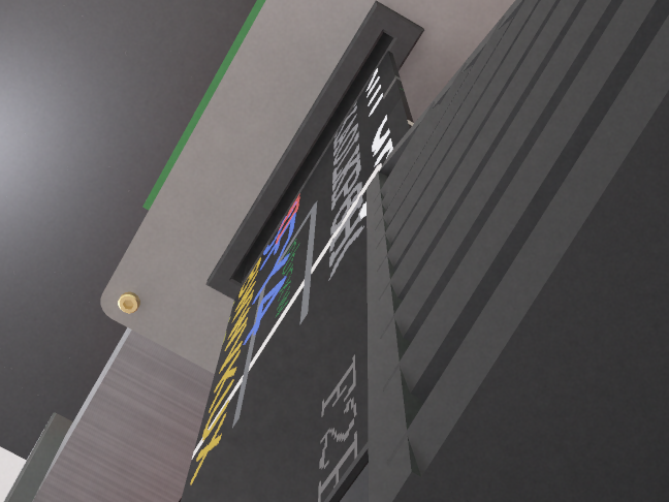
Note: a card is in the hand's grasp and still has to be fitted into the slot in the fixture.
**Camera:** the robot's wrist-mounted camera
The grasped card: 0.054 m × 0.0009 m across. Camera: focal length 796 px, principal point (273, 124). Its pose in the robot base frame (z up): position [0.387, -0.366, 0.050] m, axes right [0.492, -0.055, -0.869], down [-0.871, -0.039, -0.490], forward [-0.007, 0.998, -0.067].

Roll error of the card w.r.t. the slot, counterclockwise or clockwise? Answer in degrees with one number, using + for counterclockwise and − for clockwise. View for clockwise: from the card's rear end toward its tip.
0
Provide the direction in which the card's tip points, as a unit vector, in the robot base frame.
[0.28, 0.96, 0.00]
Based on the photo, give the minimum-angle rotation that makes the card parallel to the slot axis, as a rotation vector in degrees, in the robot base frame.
[0, 0, 0]
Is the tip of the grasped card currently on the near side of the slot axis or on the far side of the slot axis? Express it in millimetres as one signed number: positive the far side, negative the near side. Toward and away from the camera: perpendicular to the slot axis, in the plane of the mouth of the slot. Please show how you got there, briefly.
Tip at (309, 183), slot at (308, 165)
Gap along the axis ≈ 5.6 mm
Pushed straight in, it lands at (310, 172)
Its miss has a component of 6.4 px to the far side
Scale that way ≈ 5.19 px/mm
Offset = 6.4 / 5.19 = 1.2 mm
Answer: 1.2
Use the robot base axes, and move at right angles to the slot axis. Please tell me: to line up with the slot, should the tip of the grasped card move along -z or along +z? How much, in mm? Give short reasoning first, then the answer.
Move right ≈ -0.5 mm, along [0.38, -0.11, -0.92]
Move to the far side ≈ -1.2 mm, along [-0.88, 0.26, -0.40]
z: -0.5 × -0.92 + -1.2 × -0.4 = 0.9 mm
Answer: +z, 0.9 mm
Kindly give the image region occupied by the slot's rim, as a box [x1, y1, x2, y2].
[232, 34, 393, 283]
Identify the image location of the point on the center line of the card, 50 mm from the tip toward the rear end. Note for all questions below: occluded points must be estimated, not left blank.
(291, 335)
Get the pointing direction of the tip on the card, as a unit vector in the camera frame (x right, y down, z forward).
[0.08, -0.28, 0.96]
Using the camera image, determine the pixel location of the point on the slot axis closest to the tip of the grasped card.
(307, 176)
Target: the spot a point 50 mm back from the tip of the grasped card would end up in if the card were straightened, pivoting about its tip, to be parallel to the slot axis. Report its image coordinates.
(291, 335)
